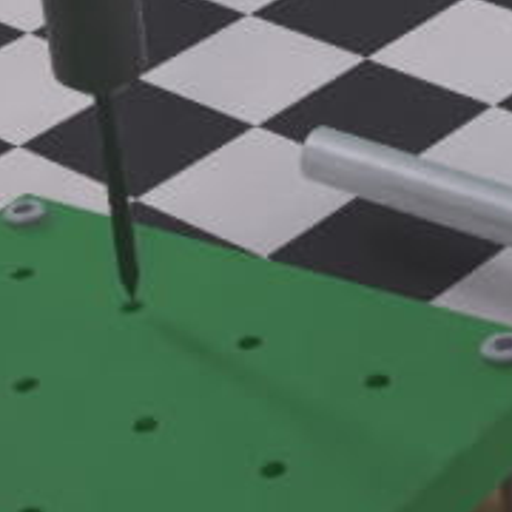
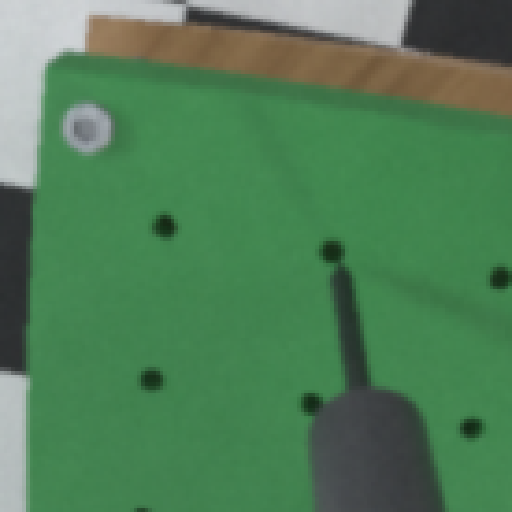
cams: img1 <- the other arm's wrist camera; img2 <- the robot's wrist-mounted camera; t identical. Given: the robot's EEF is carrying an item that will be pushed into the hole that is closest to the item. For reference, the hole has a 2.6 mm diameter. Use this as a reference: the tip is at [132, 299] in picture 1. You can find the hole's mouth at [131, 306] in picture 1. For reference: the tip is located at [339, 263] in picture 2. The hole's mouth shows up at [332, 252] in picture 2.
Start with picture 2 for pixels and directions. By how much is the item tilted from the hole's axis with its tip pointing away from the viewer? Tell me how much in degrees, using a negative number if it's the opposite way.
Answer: -3

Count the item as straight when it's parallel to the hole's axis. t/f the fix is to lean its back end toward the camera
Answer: true

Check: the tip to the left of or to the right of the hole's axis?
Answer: Right
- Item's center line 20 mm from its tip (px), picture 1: [112, 157]
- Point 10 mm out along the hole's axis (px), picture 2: [321, 289]
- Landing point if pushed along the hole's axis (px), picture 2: [340, 258]
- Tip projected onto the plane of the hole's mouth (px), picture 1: [134, 309]
